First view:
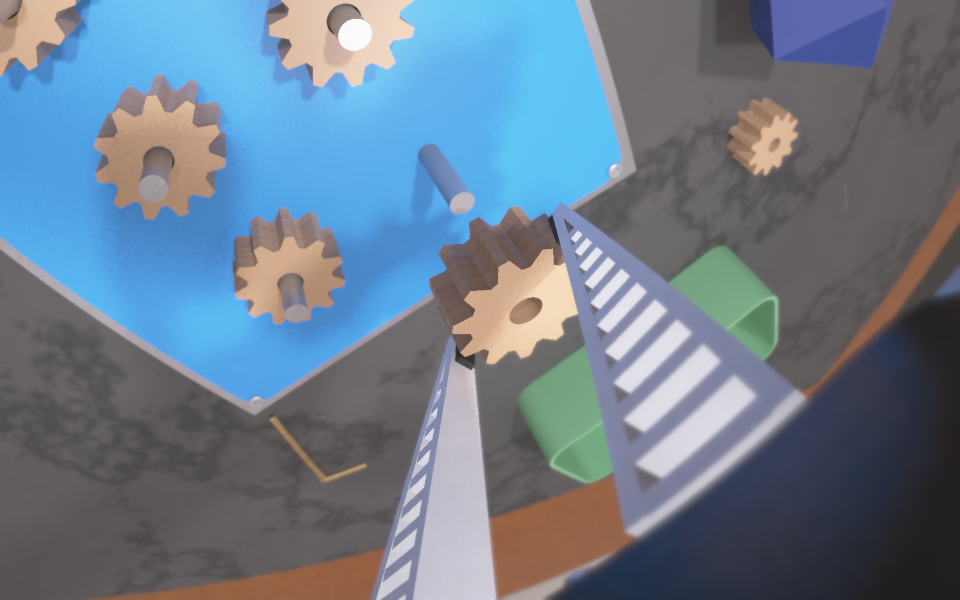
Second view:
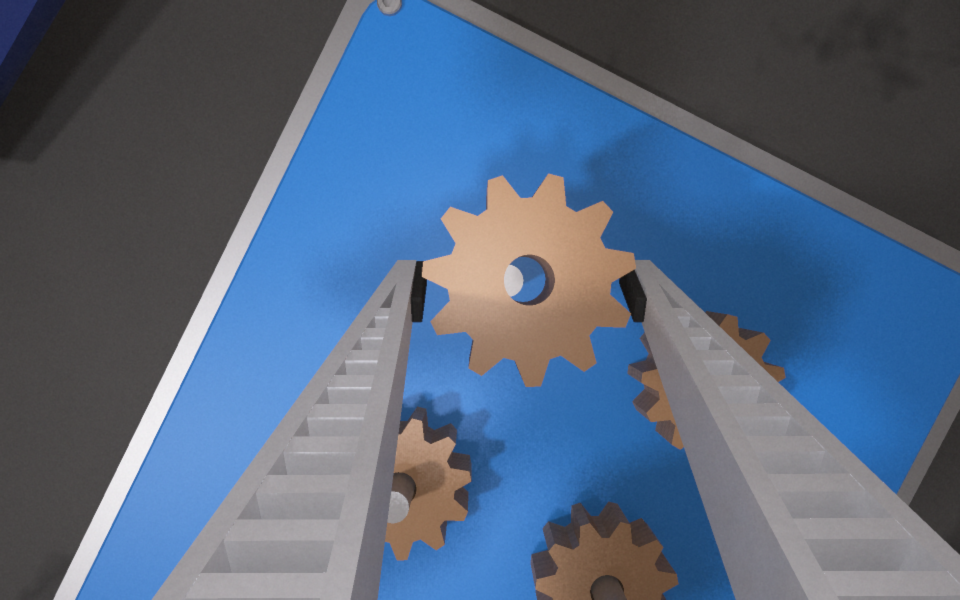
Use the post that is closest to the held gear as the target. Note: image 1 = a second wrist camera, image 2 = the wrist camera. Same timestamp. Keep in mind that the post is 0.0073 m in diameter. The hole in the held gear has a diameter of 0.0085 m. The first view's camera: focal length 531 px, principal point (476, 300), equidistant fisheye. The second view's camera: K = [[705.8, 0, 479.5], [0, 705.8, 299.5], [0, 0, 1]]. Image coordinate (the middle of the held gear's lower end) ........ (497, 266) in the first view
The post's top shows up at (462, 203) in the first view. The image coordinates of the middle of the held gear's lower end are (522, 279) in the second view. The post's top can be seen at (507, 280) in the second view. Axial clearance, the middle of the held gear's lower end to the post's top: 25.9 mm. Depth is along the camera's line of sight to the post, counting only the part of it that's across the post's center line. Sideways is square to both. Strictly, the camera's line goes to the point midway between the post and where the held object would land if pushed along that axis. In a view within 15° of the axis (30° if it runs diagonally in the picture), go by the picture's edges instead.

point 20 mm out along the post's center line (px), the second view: (511, 281)
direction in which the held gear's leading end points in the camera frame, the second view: [-0.01, -0.04, 1.00]
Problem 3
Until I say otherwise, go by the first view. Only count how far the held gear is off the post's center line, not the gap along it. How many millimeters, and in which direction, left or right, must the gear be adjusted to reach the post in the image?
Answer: 1 mm, right
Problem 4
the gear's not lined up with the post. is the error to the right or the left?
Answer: to the left
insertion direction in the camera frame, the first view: [-0.38, -0.67, 0.64]
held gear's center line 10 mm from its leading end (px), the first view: (515, 293)
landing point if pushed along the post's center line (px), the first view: (459, 208)
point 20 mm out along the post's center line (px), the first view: (491, 246)
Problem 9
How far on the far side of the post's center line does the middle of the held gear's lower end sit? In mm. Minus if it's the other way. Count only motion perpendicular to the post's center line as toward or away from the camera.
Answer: 1
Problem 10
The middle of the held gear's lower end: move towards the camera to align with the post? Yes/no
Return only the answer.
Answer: yes
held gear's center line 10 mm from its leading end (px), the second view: (526, 279)
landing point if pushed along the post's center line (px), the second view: (515, 278)
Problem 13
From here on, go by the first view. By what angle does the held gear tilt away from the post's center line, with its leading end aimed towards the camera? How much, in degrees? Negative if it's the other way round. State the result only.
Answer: 0
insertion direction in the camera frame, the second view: [-0.01, -0.04, 1.00]
